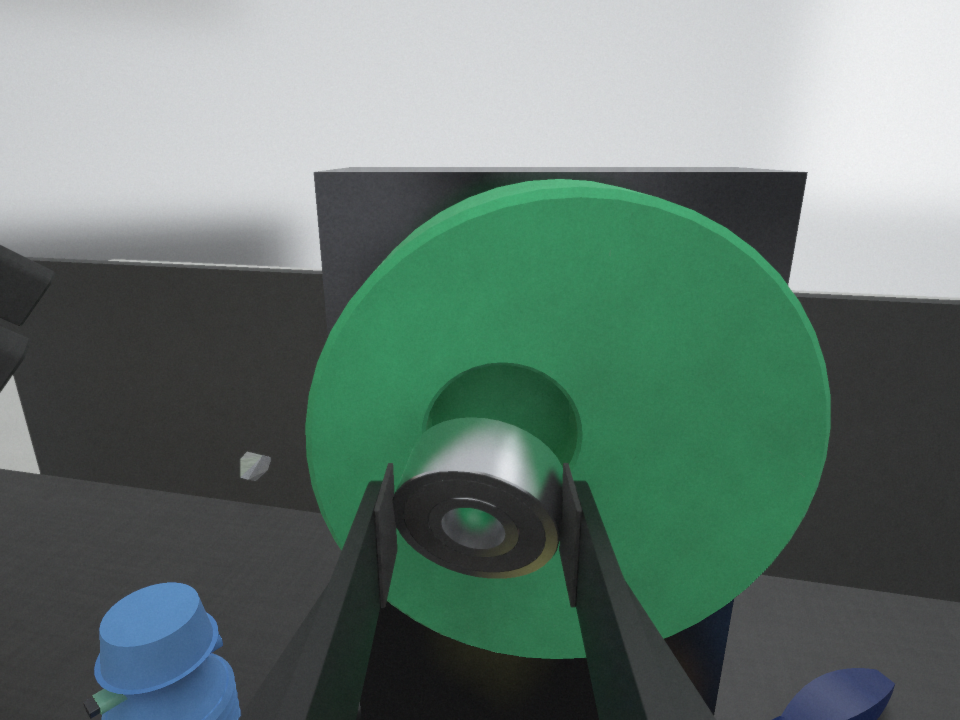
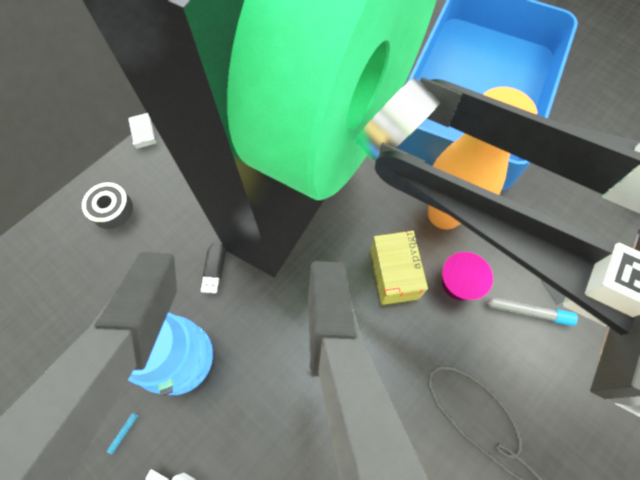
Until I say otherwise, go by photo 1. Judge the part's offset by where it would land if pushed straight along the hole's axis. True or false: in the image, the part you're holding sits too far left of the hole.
True
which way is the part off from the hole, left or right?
left
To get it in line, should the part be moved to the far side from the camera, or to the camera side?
To the camera side, 4 mm.
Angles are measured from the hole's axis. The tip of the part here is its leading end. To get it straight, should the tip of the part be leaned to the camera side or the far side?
Lean it 18° to the far side.
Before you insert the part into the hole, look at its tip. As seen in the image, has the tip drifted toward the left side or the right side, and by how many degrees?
The right side, 12 degrees
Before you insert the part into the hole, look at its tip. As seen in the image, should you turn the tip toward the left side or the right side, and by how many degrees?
The left side, 12 degrees
